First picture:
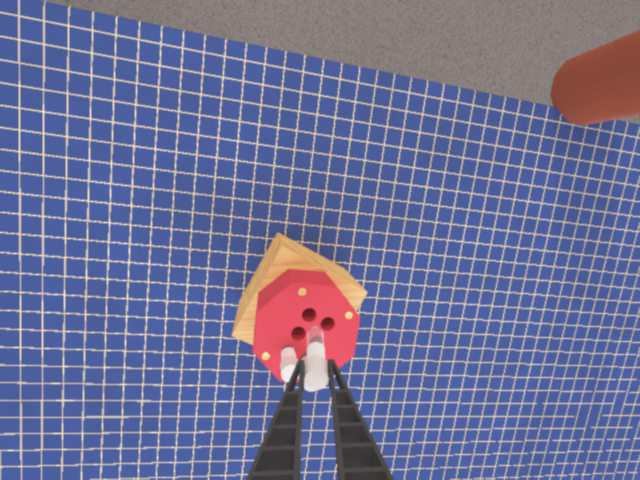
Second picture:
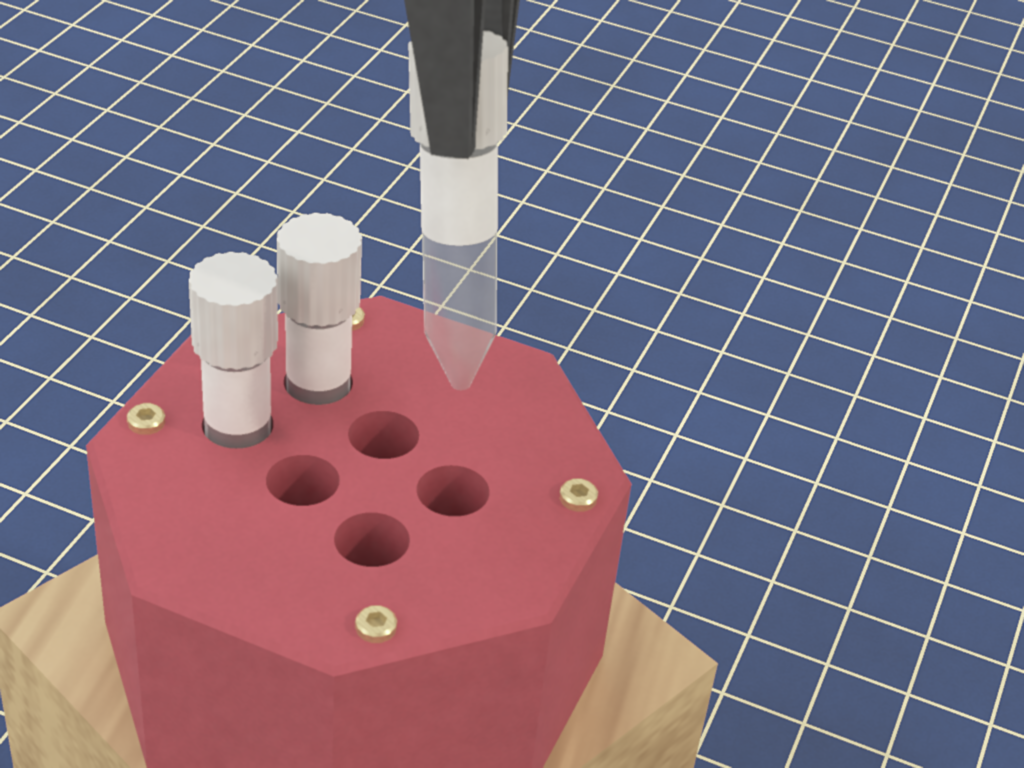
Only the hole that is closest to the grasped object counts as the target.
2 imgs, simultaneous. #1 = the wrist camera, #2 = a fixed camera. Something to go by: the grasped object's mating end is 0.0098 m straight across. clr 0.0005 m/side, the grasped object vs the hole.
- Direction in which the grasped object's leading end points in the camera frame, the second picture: [-0.01, 0.85, 0.52]
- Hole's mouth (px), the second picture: [453, 490]
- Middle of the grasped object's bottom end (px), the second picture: [461, 385]
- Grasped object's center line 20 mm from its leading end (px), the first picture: [315, 345]
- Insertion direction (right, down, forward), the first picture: [-0.17, -0.16, 0.97]
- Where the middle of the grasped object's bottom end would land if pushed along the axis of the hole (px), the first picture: [310, 314]
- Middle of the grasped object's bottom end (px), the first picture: [315, 327]
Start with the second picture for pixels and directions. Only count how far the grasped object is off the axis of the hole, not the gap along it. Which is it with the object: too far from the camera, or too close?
Too close to the camera, 1.1 mm.
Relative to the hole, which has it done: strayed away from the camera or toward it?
toward
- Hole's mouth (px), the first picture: [309, 315]
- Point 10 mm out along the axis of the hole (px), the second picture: [456, 440]
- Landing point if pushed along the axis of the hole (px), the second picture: [452, 495]
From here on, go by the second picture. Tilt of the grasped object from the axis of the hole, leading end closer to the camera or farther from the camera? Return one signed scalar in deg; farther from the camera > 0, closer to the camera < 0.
-9.4
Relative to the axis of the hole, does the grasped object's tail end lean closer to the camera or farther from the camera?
Farther
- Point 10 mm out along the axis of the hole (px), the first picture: [311, 320]
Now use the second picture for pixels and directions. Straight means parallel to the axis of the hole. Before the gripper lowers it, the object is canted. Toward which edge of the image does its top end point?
Left
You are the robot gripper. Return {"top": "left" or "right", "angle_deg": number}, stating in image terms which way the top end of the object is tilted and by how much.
{"top": "left", "angle_deg": 4.2}
